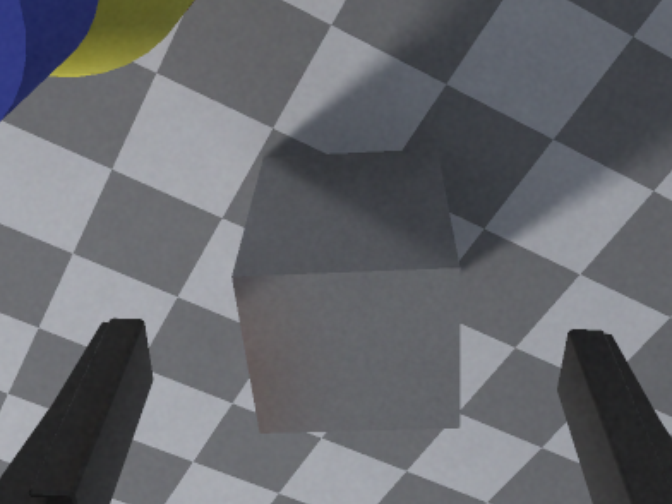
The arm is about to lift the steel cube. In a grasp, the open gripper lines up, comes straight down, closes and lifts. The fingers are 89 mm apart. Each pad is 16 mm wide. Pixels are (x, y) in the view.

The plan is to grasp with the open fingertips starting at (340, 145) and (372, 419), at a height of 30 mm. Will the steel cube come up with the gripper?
Yes.
